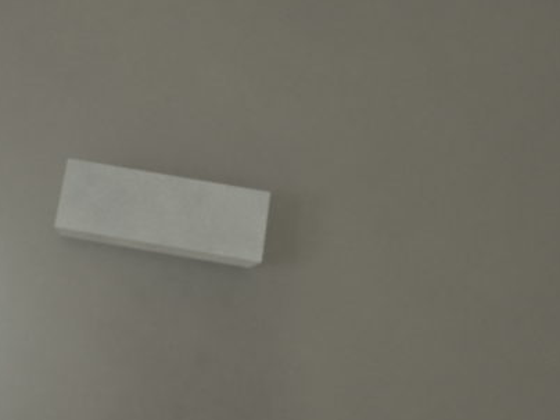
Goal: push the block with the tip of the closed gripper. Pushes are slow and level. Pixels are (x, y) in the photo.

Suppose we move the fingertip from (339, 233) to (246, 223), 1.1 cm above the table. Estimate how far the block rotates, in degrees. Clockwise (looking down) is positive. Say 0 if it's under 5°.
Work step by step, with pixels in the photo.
In the photo, it goes mostly left.
The center of mass is at (161, 214).
The push's line passes through the center of mass.
Pushing left, through the center of mass, slides it with almost no turn.
Answer: 0
